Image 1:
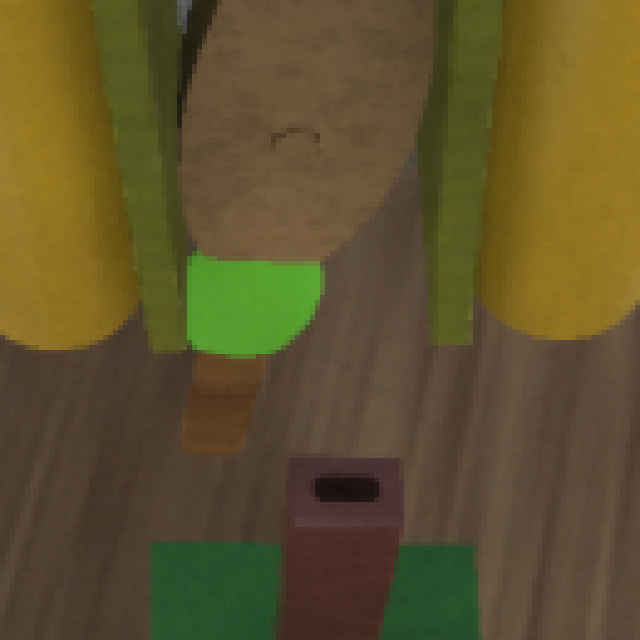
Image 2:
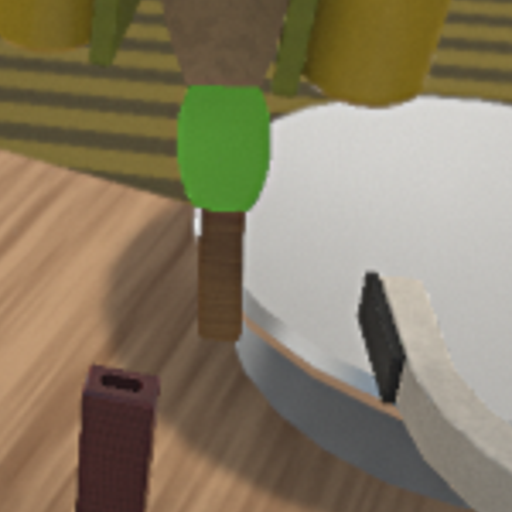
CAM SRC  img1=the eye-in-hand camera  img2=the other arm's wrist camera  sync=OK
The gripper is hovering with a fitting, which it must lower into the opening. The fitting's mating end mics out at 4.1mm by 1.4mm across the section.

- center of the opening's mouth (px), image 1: (346, 489)
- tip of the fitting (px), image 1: (210, 444)
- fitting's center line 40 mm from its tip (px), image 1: (290, 118)
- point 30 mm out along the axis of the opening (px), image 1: (377, 281)
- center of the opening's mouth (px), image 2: (121, 382)
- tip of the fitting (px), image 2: (219, 336)
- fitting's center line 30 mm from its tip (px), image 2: (225, 50)
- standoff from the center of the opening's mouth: 8 mm
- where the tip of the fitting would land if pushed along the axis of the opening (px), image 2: (211, 397)
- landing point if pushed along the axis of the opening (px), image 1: (210, 492)

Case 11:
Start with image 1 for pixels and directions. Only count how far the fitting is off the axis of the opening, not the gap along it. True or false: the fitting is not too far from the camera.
True

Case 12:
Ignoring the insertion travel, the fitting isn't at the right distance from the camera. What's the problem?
It's too close to the camera.

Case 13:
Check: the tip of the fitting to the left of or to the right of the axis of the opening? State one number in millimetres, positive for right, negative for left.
-9

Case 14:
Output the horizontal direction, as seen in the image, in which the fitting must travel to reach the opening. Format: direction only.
right

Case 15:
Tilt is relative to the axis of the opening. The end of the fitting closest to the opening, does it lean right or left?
It leans left.

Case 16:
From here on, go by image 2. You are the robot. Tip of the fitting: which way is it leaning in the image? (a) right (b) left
a

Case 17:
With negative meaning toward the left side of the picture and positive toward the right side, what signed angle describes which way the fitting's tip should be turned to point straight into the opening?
-5°

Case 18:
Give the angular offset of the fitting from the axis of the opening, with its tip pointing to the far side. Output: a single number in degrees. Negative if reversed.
0
